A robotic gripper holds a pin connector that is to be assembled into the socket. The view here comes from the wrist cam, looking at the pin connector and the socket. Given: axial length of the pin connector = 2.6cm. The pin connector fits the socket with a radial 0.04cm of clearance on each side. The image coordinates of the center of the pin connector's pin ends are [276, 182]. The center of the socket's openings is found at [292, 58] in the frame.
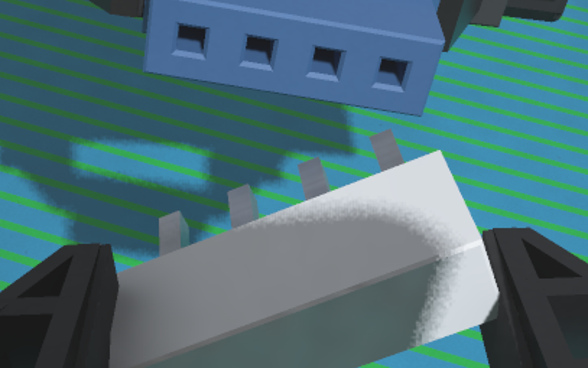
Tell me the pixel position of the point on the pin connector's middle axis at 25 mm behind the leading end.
[307, 342]
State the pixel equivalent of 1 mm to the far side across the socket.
7.8
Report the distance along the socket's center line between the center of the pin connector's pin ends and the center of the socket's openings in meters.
0.0174 m
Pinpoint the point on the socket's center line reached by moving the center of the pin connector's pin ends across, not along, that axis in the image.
[295, 134]
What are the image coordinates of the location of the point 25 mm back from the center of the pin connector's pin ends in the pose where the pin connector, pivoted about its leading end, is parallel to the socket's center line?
[277, 344]
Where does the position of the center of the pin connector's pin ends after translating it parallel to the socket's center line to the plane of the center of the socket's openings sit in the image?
[276, 103]
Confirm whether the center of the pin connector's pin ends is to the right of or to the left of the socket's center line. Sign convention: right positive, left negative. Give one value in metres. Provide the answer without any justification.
-0.0020
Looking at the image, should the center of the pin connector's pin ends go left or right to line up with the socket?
Right
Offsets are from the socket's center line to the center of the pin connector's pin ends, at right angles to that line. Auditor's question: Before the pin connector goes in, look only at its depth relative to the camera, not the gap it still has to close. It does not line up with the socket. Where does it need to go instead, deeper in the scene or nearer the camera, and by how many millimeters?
Nearer the camera, 5.9 mm
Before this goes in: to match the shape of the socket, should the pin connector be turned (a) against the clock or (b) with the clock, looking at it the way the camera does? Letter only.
b
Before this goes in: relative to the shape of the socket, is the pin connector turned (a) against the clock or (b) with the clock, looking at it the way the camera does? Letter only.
a
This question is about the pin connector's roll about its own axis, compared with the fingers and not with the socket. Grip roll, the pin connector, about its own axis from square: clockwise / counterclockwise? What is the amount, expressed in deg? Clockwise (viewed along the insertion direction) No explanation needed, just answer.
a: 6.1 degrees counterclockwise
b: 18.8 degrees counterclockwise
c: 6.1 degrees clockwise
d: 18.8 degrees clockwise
b
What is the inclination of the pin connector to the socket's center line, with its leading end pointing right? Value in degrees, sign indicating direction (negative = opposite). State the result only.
-6.0
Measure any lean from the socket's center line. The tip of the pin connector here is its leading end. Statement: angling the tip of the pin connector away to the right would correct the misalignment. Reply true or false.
true
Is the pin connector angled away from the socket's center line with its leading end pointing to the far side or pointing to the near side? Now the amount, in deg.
Far side, 0.3 degrees
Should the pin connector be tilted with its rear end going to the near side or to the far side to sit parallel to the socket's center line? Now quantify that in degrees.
Far side, 0.3 degrees
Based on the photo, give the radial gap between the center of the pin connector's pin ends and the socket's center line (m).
0.0062 m
